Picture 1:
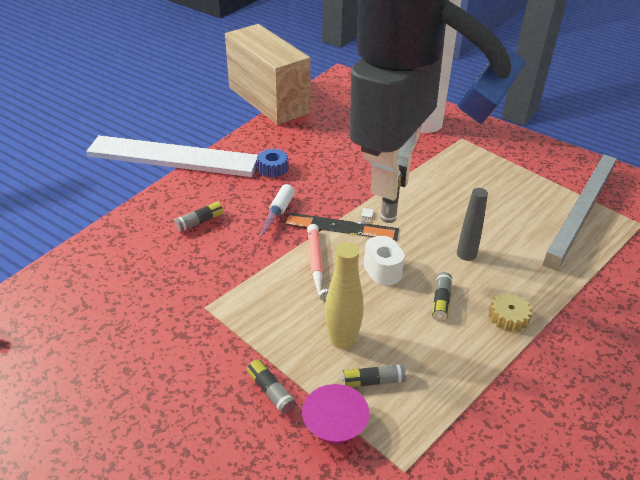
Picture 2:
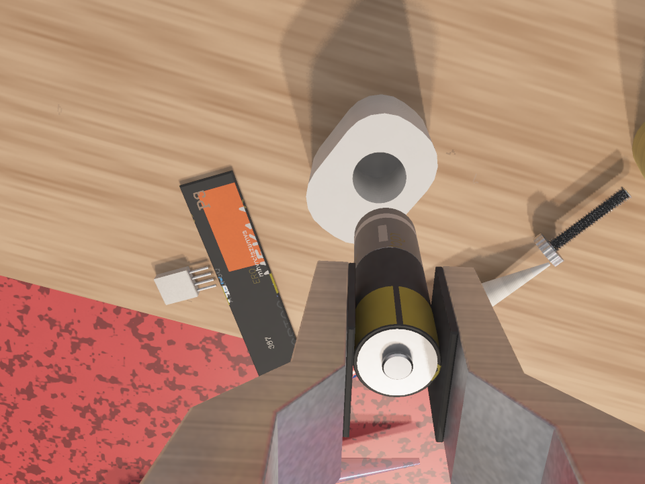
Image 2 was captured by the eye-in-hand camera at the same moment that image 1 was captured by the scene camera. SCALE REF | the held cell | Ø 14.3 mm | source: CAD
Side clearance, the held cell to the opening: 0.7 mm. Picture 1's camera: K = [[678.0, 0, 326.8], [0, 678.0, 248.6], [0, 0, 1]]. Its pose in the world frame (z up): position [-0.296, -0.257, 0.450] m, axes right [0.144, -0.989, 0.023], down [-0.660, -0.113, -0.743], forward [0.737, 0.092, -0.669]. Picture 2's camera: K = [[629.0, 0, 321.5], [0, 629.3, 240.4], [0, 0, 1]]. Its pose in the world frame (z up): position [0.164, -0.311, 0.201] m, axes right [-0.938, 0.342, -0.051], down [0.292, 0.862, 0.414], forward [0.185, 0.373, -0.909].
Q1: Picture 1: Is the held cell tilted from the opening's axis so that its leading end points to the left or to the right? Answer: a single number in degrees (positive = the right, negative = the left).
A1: 0

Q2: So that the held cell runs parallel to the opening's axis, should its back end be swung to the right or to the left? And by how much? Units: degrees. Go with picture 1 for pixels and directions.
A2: 0 degrees
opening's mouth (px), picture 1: [385, 252]
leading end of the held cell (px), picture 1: [388, 218]
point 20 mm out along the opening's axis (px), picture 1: [386, 235]
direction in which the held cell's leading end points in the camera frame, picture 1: [-0.02, 0.74, 0.67]
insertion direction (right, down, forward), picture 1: [-0.02, 0.74, 0.67]
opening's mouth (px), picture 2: [379, 178]
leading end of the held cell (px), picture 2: [384, 235]
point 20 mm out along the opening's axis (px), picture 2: [381, 202]
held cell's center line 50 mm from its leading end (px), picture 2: [397, 363]
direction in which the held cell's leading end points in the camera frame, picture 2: [0.05, -0.42, 0.91]
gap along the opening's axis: 40.7 mm
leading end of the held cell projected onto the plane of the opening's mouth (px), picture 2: [379, 178]
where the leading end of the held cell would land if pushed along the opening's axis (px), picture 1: [384, 252]

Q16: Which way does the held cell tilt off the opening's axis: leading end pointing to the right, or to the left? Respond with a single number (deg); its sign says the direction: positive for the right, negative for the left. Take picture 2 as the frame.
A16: 0
